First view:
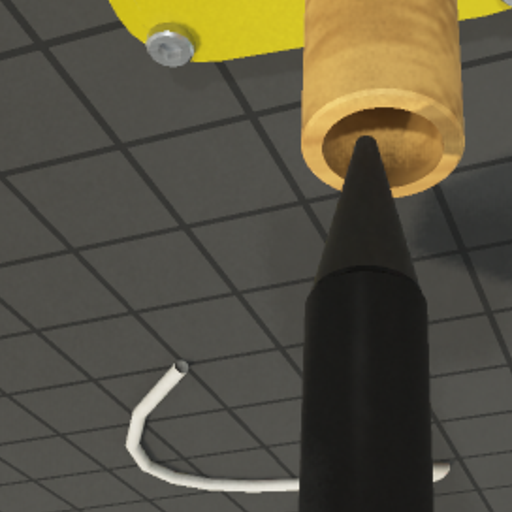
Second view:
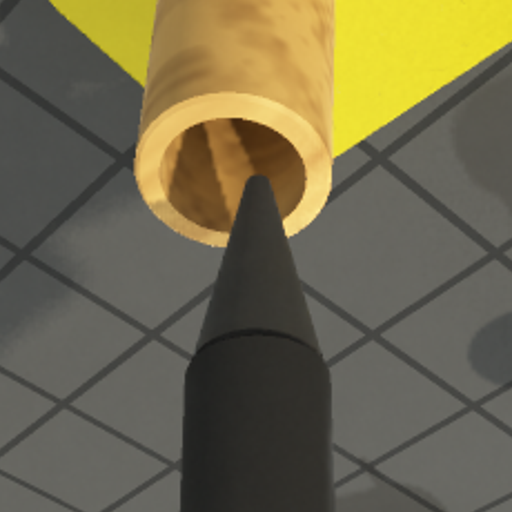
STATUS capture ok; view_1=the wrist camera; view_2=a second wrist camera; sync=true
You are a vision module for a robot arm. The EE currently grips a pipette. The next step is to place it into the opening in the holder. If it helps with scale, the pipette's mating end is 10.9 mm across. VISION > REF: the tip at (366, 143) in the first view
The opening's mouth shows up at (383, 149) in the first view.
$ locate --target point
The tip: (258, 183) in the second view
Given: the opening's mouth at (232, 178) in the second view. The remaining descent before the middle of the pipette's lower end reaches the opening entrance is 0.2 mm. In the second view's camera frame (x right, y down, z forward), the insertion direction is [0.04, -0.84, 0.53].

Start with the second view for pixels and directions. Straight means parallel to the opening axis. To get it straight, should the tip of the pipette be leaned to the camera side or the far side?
Lean it 4° to the far side.

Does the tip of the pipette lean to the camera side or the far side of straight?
It leans to the camera side, by 4°.

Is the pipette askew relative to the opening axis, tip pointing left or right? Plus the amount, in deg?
Left, 3 deg

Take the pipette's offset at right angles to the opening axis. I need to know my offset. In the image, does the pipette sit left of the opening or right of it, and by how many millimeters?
Right of it, 2 mm

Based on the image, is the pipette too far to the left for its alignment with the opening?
No

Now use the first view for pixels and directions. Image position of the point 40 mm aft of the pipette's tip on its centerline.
(366, 484)

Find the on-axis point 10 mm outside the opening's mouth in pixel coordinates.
(384, 228)

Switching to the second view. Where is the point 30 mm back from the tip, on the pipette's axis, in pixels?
(257, 473)

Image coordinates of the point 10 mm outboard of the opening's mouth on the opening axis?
(226, 260)

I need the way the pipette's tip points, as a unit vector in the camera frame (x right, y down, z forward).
[0.00, -0.88, 0.48]

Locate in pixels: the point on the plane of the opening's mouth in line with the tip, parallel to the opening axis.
(258, 181)

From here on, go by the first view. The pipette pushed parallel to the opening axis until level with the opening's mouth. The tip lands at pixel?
(366, 141)
